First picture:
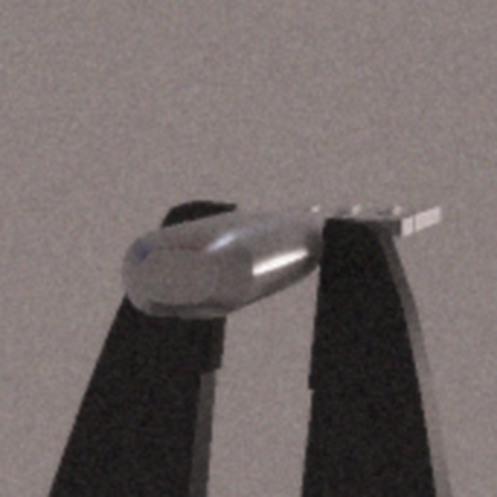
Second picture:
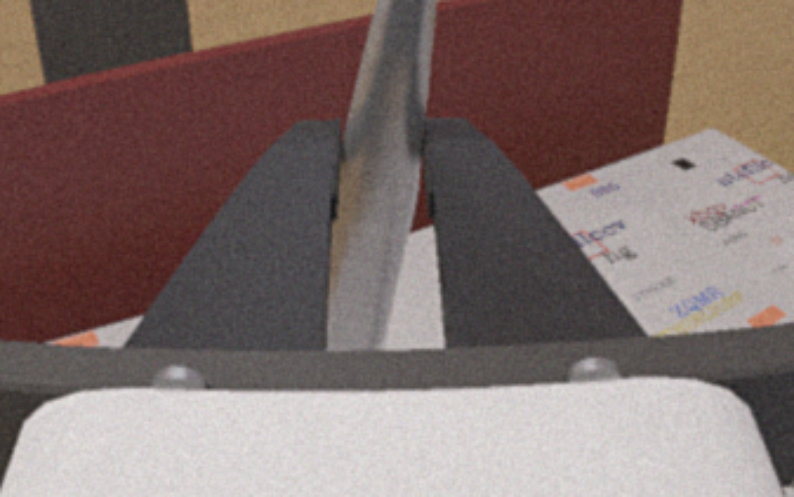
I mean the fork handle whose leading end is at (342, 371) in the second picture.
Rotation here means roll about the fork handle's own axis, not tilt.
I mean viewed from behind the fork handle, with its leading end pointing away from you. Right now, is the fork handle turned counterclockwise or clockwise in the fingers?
Clockwise

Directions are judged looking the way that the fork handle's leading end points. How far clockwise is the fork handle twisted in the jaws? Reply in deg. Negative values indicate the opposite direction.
6

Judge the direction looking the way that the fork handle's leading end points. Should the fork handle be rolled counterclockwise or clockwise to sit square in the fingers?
Counterclockwise
